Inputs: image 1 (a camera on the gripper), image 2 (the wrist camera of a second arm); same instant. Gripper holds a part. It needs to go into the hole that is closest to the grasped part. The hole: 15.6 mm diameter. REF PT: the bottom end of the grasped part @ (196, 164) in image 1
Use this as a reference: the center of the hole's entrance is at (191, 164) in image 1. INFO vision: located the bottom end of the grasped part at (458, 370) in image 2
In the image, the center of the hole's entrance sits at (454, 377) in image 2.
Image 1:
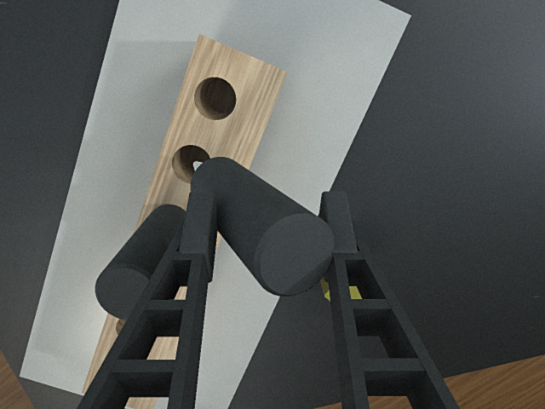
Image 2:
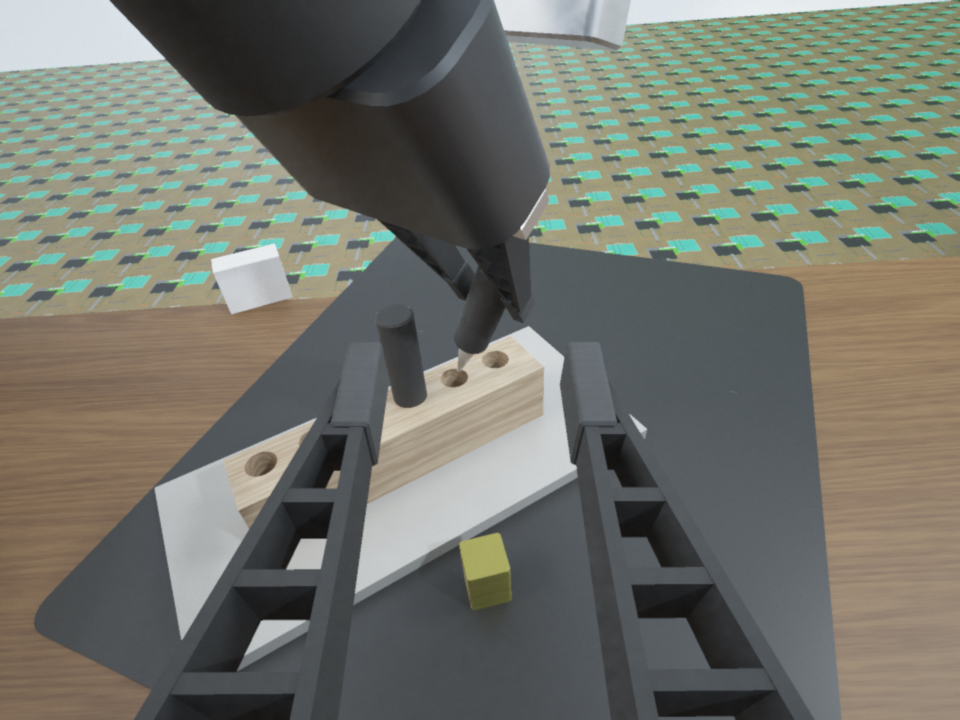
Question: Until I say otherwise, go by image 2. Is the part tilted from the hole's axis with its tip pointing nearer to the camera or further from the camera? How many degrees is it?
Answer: Further, 17°
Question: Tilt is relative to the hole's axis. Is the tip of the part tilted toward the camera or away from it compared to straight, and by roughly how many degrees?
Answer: Away from the camera, 17°
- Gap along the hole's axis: 6.0 mm
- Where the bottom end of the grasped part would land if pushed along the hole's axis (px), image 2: (459, 378)
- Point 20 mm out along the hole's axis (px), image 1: (181, 177)
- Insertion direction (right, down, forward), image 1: [-0.01, -0.31, 0.95]
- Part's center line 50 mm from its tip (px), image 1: (241, 205)
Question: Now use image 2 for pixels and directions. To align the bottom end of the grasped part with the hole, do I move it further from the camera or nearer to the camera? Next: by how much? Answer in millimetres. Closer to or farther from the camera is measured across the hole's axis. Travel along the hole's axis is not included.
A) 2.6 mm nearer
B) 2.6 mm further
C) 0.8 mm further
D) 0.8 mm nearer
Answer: C
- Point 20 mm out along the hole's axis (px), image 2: (450, 350)
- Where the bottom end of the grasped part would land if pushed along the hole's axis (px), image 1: (198, 160)
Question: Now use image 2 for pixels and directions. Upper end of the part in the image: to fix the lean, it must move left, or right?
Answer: left
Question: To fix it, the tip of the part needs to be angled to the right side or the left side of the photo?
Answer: It needs to be angled to the right side.
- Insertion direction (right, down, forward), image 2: [0.06, 0.75, 0.65]
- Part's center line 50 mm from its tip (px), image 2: (481, 314)
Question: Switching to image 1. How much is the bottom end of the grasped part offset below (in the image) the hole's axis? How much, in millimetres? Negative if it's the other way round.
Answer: -1.5
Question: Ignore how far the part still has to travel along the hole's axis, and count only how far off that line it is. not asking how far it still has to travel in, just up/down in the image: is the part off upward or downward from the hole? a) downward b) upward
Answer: b
